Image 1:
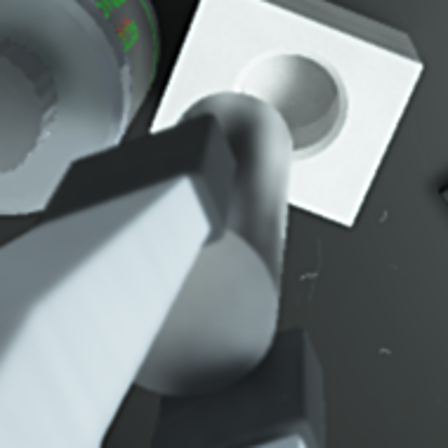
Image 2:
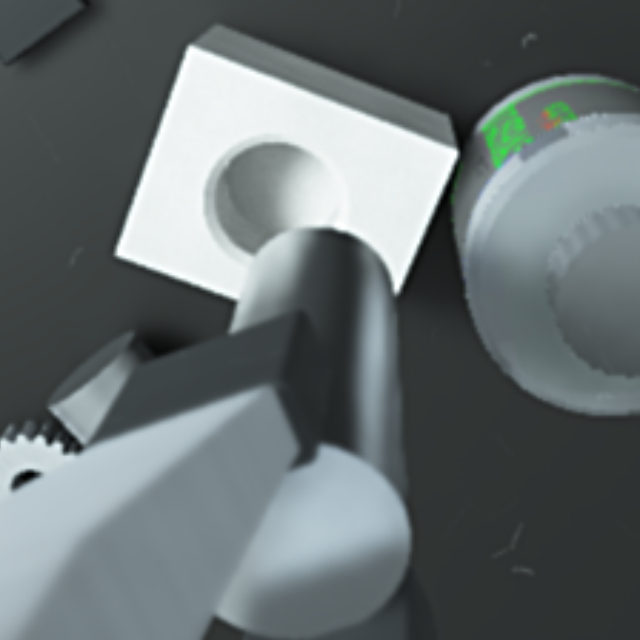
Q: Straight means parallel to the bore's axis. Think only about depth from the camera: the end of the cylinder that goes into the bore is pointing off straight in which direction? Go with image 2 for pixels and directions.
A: Toward the camera

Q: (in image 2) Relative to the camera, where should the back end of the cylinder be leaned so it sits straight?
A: Toward the camera

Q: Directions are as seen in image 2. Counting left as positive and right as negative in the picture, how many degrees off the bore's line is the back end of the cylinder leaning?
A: -2°

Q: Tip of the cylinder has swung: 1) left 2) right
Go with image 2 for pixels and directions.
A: 1

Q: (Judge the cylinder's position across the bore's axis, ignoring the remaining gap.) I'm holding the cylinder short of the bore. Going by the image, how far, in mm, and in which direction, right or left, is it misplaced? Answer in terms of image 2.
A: 11.4 mm, right
